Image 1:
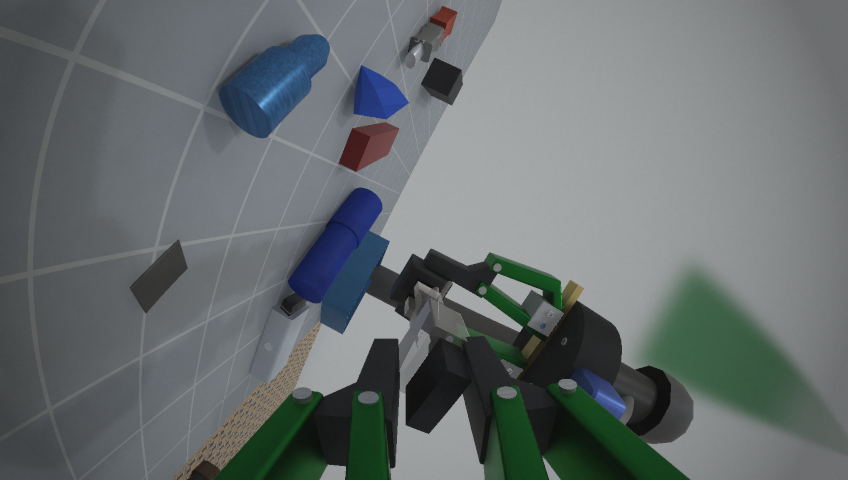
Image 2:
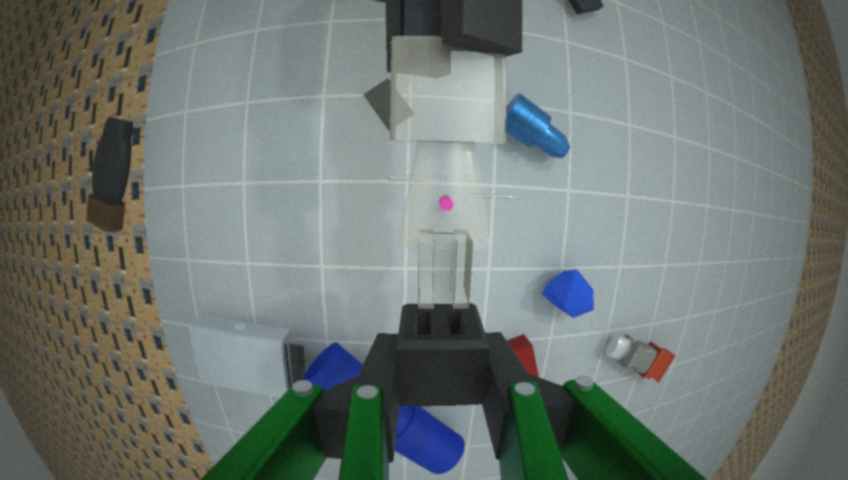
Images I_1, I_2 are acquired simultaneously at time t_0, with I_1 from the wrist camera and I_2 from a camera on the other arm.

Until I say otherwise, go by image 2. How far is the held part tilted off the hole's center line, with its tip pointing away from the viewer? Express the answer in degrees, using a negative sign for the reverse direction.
0

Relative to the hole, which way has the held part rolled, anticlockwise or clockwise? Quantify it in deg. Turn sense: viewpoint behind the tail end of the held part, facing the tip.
0°

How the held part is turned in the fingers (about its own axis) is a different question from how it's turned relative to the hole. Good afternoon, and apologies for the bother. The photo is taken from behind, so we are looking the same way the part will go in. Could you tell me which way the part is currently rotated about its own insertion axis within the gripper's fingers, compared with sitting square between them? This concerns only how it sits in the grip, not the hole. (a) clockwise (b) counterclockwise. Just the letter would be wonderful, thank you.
a

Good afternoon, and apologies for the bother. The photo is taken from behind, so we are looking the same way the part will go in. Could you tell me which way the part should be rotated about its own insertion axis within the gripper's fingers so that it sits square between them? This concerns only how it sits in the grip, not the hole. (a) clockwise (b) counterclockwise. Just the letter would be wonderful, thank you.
b

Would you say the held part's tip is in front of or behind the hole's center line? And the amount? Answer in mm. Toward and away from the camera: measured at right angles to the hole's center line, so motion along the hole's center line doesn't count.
behind, 1 mm

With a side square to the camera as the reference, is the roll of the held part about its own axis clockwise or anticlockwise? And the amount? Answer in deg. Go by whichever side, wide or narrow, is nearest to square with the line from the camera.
anticlockwise, 4°

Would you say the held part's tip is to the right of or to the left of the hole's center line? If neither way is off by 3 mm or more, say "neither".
neither

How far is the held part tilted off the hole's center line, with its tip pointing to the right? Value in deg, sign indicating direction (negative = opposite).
-1
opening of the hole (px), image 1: [422, 294]
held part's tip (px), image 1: [422, 297]
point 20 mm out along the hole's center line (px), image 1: [423, 308]
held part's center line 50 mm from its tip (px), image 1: [428, 343]
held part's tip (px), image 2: [442, 298]
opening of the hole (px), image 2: [439, 321]
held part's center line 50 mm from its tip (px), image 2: [446, 111]
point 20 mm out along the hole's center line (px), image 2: [441, 255]
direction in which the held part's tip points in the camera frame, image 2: [-0.01, 0.97, 0.26]
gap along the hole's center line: 7 mm
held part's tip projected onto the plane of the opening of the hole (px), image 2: [441, 320]
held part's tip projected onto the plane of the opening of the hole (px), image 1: [422, 293]

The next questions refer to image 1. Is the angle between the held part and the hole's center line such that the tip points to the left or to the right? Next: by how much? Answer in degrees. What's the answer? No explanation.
left, 1°

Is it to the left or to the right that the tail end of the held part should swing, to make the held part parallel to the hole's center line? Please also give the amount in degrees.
left, 1°
